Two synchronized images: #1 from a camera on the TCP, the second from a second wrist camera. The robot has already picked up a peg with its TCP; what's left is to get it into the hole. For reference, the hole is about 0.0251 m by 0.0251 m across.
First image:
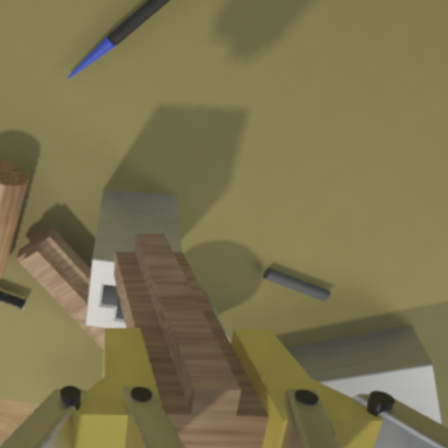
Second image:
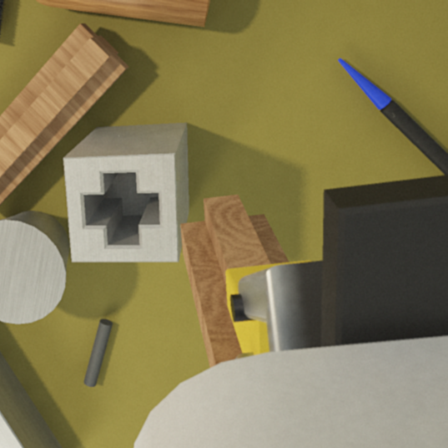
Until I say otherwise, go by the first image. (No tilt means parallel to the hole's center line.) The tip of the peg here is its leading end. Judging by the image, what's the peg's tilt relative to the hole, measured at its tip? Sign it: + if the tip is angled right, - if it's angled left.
-9°
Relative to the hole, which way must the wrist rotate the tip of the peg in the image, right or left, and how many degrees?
Right, 9 degrees
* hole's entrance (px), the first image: (131, 299)
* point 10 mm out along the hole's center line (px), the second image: (116, 218)
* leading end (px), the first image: (147, 263)
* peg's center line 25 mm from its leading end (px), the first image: (159, 297)
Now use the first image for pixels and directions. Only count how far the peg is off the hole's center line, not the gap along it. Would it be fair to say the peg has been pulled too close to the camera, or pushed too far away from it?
pulled
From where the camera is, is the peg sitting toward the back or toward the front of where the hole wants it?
front
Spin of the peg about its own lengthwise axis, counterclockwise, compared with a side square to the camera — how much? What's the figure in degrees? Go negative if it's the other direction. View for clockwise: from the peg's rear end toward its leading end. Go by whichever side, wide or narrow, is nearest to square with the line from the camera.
-23
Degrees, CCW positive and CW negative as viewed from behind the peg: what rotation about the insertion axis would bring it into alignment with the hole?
-3°
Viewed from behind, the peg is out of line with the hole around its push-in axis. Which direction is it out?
Counterclockwise
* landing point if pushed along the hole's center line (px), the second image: (223, 215)
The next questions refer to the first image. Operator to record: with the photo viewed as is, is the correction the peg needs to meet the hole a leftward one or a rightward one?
Leftward
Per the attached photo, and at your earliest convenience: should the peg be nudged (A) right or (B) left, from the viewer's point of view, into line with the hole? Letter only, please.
B
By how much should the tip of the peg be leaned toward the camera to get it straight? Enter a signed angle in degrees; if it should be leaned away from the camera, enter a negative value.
9°
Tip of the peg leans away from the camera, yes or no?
Yes
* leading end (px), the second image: (222, 233)
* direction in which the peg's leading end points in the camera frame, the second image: [0.07, -0.45, 0.89]
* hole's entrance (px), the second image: (121, 210)
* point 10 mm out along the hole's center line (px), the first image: (130, 314)
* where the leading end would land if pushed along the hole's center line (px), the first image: (147, 235)
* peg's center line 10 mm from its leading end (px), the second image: (228, 249)
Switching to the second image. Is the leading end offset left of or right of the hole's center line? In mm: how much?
32 mm right
